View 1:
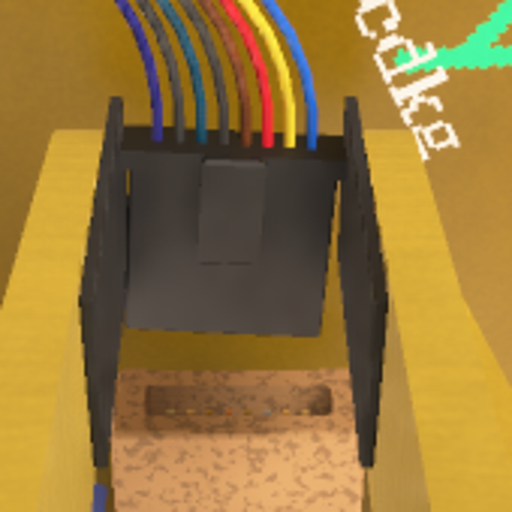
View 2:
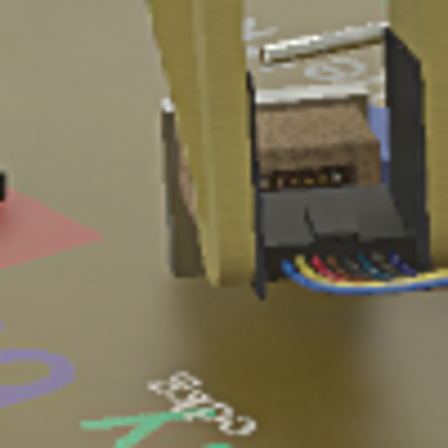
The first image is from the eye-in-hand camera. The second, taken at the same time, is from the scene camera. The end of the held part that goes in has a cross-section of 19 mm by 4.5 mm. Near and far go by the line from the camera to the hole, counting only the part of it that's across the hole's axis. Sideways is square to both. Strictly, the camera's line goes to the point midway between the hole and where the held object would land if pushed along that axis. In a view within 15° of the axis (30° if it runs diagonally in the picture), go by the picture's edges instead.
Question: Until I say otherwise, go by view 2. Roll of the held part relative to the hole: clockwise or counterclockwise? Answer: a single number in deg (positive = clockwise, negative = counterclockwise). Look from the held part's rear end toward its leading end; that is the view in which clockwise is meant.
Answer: 0
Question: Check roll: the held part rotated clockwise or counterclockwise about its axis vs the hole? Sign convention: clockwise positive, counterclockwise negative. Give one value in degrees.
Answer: 0
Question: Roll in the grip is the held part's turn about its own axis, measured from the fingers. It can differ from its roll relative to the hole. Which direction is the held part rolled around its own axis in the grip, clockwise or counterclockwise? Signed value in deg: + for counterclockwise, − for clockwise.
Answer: 0
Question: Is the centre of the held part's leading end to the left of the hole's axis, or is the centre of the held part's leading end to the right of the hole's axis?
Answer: Right
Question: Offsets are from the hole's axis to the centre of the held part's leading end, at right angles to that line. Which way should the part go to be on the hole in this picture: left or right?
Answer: left
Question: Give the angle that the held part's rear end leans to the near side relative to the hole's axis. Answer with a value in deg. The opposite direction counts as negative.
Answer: +2
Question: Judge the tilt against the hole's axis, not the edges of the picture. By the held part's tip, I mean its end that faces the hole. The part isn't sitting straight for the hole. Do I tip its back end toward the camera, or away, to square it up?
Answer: Away
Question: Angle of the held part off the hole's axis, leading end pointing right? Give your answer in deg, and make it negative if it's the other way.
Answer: +3
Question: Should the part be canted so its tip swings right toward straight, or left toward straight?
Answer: Left
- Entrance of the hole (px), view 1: (238, 400)
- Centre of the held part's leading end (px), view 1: (222, 321)
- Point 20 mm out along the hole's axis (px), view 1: (238, 237)
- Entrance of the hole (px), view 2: (289, 186)
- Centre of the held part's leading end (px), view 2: (316, 203)
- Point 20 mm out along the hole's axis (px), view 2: (318, 240)
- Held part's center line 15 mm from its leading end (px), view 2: (333, 244)
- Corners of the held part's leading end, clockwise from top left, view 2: (245, 193), (386, 183), (387, 214), (247, 224)
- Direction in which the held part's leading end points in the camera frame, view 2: [0.03, -0.26, 0.96]
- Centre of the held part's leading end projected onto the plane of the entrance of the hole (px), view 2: (299, 173)
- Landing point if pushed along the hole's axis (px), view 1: (223, 411)
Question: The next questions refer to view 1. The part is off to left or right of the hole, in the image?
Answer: Left
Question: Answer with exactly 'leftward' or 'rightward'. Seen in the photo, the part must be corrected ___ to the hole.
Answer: rightward
